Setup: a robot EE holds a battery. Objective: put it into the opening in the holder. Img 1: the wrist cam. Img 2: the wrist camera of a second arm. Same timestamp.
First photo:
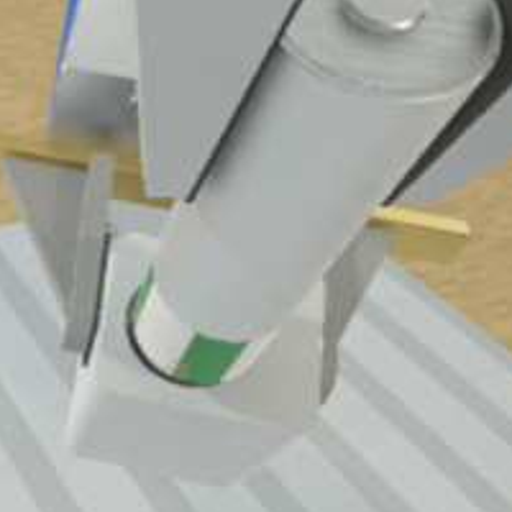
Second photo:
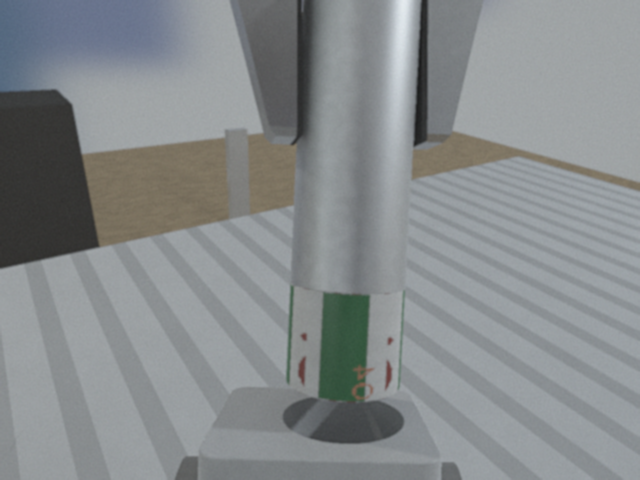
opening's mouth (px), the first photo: x=188, y=326
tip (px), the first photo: x=197, y=324
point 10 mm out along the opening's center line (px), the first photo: x=204, y=302
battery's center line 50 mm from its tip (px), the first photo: x=302, y=141
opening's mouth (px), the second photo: x=343, y=416
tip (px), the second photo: x=342, y=381
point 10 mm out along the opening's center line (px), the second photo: x=344, y=361
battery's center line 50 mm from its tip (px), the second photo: x=356, y=109
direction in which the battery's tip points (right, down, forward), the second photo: [-0.05, 1.00, 0.03]
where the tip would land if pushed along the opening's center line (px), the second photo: x=341, y=412
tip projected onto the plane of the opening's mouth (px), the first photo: x=188, y=336
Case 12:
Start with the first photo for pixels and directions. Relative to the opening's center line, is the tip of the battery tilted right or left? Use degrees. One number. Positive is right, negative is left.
1
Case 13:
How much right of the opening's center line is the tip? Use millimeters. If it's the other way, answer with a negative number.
0
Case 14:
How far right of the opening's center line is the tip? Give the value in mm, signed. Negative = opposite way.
0
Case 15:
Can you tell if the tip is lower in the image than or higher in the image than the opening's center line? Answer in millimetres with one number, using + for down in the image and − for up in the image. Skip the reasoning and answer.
2
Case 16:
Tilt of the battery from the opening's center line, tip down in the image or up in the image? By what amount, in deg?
down, 1°
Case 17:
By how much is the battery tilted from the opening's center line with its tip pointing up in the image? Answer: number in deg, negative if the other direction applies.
-1
